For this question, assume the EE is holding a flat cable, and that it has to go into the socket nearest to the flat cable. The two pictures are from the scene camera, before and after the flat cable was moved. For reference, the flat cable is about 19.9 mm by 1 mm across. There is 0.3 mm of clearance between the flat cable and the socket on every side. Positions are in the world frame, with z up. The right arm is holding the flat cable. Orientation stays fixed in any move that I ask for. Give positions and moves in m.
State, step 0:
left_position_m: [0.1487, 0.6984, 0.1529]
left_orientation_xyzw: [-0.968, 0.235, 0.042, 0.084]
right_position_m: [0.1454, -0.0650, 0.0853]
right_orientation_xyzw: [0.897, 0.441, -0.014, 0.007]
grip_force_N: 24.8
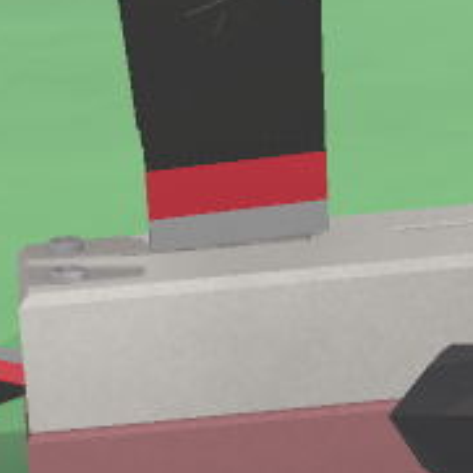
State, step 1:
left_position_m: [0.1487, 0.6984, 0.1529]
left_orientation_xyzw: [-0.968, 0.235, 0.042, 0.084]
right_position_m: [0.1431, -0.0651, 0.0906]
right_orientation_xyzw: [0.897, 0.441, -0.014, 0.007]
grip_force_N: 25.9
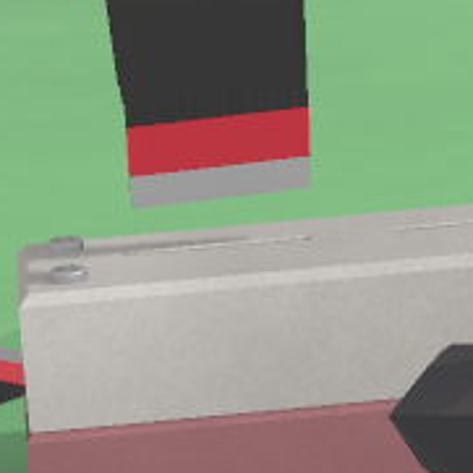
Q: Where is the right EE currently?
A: [0.1431, -0.0651, 0.0906]
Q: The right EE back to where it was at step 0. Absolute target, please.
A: [0.1454, -0.0650, 0.0853]
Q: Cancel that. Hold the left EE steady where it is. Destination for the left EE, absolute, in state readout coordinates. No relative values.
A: [0.1487, 0.6984, 0.1529]
